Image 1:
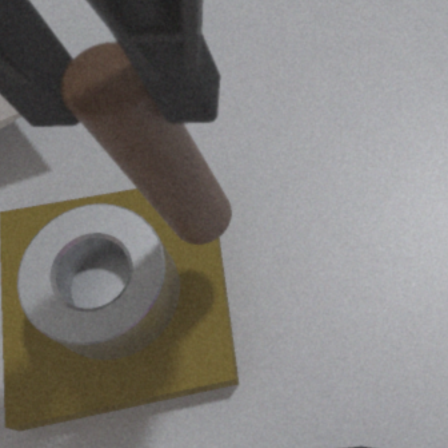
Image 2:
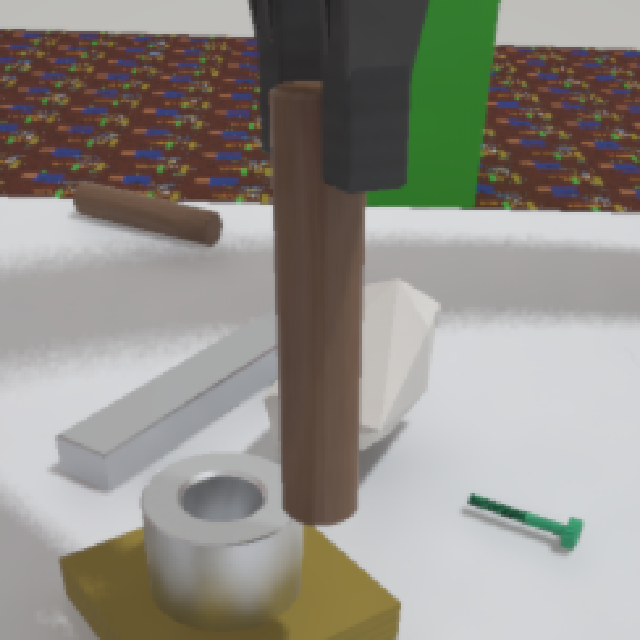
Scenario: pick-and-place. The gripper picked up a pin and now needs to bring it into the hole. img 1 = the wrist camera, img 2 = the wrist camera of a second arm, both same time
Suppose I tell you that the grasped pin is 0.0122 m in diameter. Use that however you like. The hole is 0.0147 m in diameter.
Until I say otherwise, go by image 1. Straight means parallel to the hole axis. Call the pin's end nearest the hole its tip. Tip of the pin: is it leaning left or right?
Right.

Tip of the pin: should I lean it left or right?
Left.

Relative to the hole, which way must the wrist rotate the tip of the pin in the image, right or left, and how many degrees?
Left, 5.0 degrees

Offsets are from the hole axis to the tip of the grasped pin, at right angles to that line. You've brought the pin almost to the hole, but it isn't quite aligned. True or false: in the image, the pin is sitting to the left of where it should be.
False

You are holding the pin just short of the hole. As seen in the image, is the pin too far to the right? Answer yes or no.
Yes

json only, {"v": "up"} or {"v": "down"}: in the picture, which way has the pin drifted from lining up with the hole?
{"v": "up"}

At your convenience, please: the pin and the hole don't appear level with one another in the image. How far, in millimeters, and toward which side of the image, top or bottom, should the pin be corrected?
Toward the bottom, 9.3 mm

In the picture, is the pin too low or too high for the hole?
It's too high in the picture.
